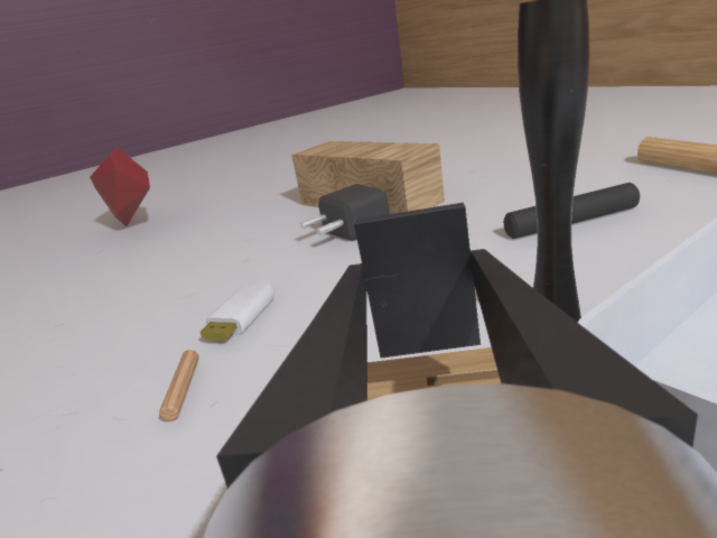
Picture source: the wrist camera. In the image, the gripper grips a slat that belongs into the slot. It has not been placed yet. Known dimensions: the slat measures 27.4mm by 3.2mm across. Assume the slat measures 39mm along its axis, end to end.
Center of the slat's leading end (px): (429, 349)
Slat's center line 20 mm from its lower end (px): (419, 283)
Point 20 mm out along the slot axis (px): (469, 317)
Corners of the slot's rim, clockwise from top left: (426, 377), (521, 366), (525, 374), (427, 385)
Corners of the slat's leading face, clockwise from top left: (380, 352), (479, 339), (481, 345), (380, 358)

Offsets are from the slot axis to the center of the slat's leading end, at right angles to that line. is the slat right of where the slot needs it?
no

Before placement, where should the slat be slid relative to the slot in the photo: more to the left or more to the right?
It should be slid more to the right.

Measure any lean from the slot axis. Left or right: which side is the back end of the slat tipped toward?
Left

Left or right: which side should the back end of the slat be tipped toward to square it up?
Right

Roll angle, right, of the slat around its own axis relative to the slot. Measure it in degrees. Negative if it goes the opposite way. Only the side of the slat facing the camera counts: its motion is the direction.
-1
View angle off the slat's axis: 58 degrees

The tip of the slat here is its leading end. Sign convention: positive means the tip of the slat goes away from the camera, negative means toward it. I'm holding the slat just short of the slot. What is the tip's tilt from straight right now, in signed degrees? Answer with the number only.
-2

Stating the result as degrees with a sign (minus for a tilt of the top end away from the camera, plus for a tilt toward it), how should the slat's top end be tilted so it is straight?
+2°
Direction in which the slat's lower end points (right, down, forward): [0.18, 0.91, 0.38]

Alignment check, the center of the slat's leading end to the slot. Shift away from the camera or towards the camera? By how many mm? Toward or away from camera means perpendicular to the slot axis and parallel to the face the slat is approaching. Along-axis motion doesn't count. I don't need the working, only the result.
7 mm away

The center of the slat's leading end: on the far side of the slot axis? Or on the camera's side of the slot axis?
Camera's side

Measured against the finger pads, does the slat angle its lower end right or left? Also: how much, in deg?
2 degrees right
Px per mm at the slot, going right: 3.5
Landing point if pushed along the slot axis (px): (435, 394)
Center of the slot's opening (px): (474, 375)
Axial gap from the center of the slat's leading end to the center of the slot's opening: 16 mm
